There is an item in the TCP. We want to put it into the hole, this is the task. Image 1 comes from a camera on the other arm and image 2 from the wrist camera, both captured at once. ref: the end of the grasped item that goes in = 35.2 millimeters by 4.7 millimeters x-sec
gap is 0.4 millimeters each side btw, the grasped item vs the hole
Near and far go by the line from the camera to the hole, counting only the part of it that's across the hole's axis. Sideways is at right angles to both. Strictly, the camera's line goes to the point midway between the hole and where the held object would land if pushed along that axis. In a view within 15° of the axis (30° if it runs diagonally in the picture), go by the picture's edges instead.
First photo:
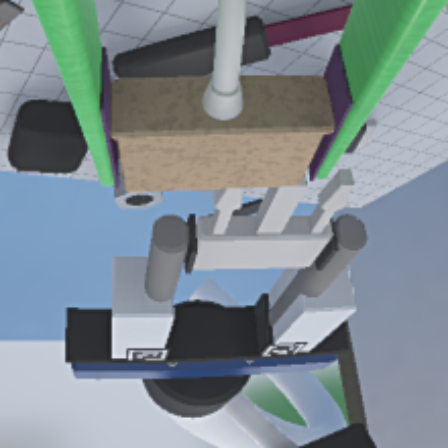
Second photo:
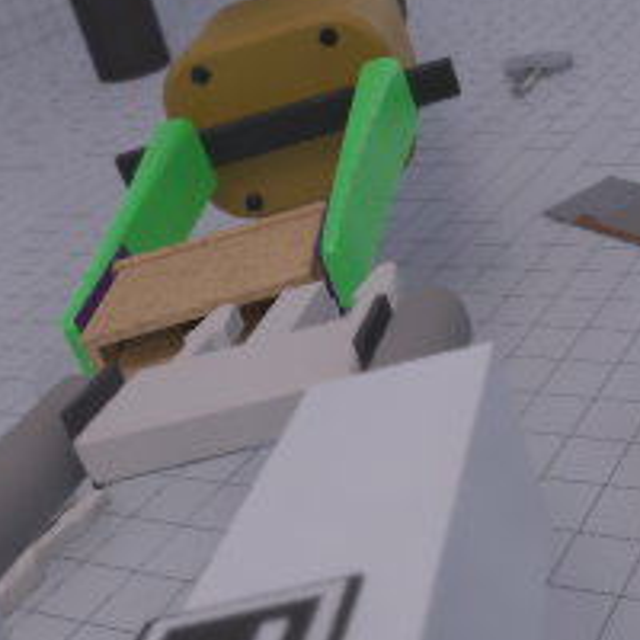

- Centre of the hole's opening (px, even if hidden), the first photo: (212, 170)
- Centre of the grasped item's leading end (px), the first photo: (293, 176)
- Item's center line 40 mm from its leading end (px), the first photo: (256, 247)
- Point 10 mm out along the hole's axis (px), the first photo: (209, 187)
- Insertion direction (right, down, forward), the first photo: [0.03, -0.42, -0.91]
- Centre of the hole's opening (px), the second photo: (203, 331)
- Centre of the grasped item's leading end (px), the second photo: (309, 297)
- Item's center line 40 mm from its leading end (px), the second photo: (236, 404)
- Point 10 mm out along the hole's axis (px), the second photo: (191, 360)
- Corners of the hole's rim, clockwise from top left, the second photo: (95, 347), (299, 288), (310, 315), (109, 374)
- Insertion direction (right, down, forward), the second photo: [-0.10, -0.41, 0.91]
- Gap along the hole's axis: 1.9 mm
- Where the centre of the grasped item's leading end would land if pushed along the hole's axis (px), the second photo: (310, 292)
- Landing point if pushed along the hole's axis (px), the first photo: (294, 172)

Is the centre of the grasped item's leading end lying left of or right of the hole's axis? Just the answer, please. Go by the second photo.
Right

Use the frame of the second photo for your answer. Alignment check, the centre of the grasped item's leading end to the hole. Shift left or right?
Left

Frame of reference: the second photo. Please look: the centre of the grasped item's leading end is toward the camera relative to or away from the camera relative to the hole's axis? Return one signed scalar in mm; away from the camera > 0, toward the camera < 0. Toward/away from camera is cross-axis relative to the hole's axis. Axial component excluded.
-13.0

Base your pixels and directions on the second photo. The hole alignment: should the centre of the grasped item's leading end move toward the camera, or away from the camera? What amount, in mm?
Away, 13.0 mm

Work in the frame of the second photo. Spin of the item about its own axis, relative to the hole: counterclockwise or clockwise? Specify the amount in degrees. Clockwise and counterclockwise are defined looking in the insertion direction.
0°

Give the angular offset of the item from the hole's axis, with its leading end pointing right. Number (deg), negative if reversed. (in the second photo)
9

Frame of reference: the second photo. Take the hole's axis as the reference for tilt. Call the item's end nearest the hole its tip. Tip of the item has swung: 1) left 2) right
2

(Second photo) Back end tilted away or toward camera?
toward

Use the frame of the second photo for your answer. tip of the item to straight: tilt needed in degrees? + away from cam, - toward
-2°

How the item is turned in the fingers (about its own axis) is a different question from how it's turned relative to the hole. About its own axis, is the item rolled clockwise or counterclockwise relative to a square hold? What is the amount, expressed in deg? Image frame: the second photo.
0°

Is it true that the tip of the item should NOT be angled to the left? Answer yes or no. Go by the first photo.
no

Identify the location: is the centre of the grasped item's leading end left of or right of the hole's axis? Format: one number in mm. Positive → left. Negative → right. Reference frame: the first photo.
-18.8

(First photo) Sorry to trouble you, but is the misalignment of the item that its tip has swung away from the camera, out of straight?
Yes
